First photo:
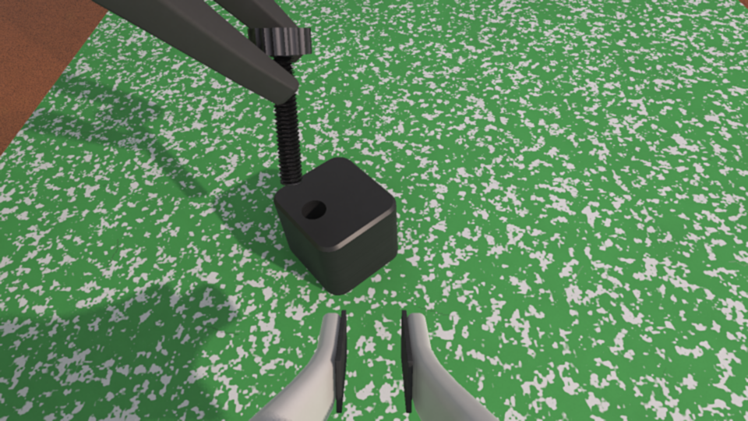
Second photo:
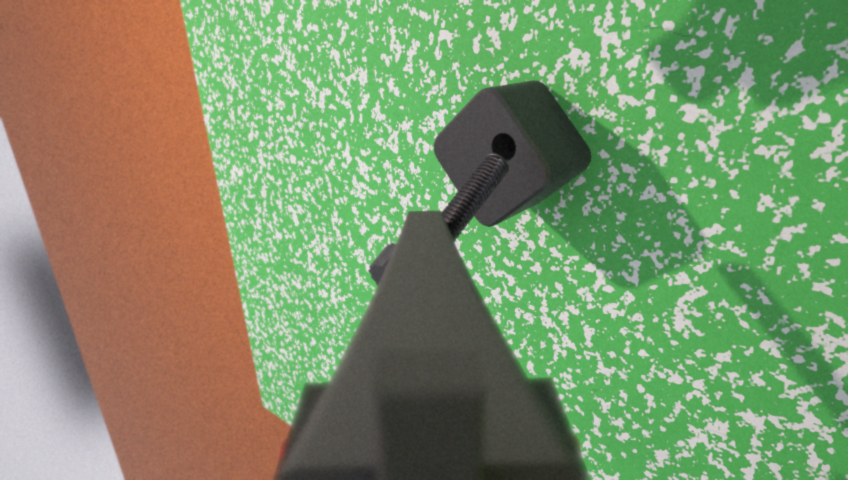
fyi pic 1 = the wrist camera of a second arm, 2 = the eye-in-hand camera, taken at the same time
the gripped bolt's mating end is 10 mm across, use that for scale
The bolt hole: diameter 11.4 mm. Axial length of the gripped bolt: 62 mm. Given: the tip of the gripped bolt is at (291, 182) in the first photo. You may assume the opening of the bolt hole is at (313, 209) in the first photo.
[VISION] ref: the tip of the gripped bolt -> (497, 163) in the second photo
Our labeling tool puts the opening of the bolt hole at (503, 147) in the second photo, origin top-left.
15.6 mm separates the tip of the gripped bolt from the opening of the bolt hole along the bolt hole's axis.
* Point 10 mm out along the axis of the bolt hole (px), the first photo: (310, 195)
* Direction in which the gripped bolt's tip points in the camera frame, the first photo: [0.01, 0.94, 0.35]
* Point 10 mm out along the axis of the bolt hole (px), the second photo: (489, 151)
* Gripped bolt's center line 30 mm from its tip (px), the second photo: (453, 219)
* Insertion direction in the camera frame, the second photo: [0.65, -0.30, 0.70]
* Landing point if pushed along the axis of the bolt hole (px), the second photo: (519, 155)
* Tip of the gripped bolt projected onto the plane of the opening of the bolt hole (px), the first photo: (298, 206)
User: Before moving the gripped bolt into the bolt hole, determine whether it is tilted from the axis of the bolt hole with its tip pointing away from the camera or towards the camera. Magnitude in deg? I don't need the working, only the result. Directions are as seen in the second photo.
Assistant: Towards, 13 degrees
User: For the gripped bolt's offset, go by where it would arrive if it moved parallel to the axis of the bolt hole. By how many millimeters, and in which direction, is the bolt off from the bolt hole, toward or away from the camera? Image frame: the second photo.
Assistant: 6 mm toward the camera
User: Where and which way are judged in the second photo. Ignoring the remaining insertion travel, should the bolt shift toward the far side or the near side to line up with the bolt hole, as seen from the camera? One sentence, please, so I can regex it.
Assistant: It should shift toward the far side.
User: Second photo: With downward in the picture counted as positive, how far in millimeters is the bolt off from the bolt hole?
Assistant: +5 mm
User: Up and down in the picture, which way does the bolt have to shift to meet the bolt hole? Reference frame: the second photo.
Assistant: Up
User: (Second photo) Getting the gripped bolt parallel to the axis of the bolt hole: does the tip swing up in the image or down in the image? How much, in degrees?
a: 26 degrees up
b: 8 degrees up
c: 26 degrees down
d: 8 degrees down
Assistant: c
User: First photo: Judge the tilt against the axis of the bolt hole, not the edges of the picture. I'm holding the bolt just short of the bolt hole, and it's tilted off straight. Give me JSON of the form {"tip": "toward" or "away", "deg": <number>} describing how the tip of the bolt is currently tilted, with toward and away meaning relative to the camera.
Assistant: {"tip": "toward", "deg": 28}
